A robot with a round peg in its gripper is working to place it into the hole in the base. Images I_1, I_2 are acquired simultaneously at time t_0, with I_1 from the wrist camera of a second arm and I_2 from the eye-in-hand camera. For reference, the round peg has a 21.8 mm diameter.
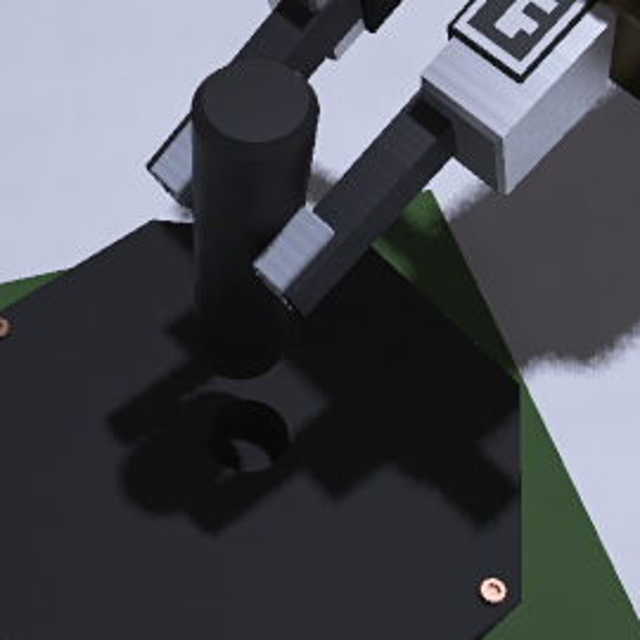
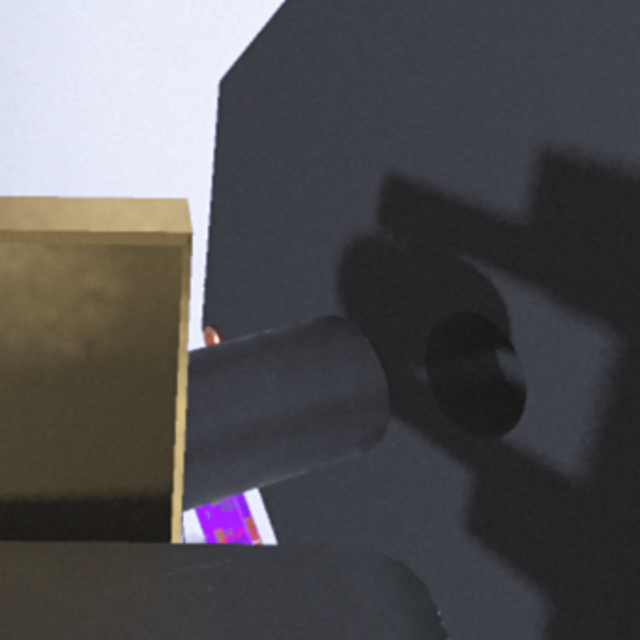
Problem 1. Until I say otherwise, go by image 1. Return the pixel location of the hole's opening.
[247, 435]

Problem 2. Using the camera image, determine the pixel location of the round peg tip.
[239, 345]

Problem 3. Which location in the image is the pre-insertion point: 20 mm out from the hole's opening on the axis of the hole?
[251, 394]

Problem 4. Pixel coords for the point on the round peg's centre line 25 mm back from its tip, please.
[243, 281]

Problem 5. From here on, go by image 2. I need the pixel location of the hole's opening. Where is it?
[472, 375]

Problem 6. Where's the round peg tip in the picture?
[354, 380]

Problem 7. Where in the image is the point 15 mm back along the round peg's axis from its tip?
[272, 404]

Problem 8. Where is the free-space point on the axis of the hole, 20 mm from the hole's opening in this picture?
[384, 402]

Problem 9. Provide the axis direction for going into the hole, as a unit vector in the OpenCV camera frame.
[0.88, -0.19, 0.43]

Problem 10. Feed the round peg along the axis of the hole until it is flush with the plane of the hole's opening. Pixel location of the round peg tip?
[492, 340]

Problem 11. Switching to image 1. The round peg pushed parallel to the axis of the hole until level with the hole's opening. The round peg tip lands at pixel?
[234, 410]

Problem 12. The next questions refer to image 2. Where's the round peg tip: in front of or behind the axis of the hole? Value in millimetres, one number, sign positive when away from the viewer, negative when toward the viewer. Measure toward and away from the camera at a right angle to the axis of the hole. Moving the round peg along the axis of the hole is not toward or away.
-7

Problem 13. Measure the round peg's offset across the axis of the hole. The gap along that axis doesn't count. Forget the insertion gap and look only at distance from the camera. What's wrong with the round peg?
Too close to the camera.

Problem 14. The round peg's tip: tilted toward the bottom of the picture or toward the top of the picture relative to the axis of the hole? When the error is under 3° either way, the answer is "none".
none

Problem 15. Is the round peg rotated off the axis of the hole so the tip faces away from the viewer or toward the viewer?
toward

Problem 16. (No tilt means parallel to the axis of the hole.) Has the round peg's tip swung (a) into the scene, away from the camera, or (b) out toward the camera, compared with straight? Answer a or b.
b
